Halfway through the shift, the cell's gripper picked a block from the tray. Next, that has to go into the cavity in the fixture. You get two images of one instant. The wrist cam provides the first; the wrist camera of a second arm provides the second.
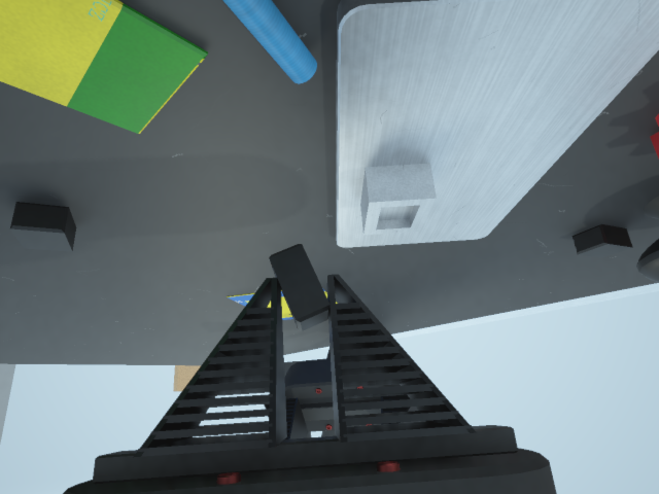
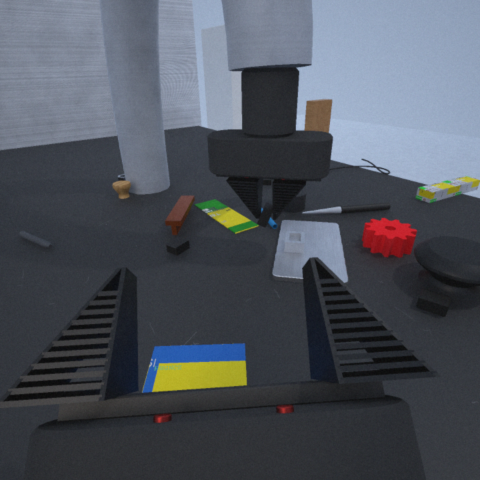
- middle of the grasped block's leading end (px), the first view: (286, 257)
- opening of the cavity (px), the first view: (396, 218)
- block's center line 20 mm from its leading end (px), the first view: (312, 317)
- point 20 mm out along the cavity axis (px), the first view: (404, 278)
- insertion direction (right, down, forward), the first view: [-0.06, -0.94, 0.35]
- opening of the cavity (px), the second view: (295, 236)
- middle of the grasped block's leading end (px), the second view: (262, 223)
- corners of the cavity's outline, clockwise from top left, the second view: (289, 232), (301, 233), (300, 241), (288, 240)
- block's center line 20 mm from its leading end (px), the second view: (269, 207)
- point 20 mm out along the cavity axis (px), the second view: (296, 219)
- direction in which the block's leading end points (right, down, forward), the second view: [-0.33, 0.79, 0.51]
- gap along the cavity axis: 12.0 mm
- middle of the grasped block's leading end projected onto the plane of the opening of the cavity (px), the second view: (262, 233)
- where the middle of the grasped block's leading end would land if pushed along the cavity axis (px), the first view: (285, 221)
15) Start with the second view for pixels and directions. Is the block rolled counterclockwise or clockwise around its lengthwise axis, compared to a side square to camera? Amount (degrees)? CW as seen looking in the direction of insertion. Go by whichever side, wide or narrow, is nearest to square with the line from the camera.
Can't tell exactly from this view: probably between 7.0 deg clockwise and 25.0 deg counterclockwise. A closer look or another angle would help.
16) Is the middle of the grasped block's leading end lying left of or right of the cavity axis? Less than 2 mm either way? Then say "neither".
left
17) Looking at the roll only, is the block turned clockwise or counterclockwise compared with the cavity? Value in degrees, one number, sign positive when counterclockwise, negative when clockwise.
-2.3
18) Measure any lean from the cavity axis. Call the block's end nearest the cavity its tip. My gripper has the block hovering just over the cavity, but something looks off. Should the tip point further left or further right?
Further right.
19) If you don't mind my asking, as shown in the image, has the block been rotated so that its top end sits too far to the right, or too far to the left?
Its top end sits 21.0° too far to the right.
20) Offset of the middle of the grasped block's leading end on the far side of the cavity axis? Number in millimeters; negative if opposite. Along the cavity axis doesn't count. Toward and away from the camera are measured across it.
5.4
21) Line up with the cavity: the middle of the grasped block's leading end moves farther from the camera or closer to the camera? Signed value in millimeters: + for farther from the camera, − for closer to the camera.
-5.4
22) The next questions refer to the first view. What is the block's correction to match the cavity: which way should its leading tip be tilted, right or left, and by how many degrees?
Right, 21.0 degrees
